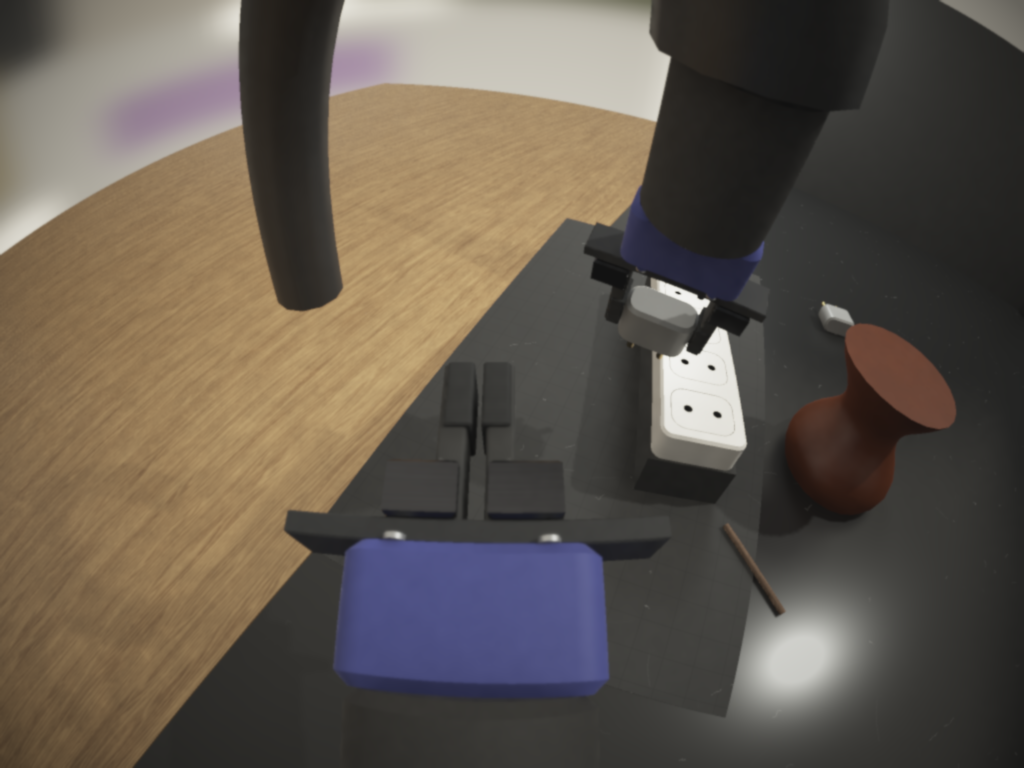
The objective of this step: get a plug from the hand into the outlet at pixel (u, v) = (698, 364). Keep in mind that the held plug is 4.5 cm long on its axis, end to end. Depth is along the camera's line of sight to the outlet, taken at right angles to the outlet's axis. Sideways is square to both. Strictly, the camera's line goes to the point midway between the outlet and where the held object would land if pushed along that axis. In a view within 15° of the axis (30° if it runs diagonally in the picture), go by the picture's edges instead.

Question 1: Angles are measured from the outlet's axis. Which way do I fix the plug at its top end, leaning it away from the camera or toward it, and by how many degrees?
Away from the camera, 18.6°

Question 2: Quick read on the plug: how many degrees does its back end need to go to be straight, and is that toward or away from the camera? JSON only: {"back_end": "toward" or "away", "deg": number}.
{"back_end": "away", "deg": 18.6}

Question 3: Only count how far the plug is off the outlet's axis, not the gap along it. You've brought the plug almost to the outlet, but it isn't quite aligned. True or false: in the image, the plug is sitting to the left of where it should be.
True

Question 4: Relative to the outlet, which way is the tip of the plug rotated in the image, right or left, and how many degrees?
Left, 5.2 degrees

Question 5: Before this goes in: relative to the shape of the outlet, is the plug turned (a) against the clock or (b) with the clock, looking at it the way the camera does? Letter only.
b

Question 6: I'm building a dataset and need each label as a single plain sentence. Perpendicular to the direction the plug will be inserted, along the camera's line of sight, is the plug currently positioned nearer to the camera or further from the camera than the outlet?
It is positioned nearer to the camera.

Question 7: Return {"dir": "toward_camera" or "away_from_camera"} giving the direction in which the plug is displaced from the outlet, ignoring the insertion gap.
{"dir": "toward_camera"}
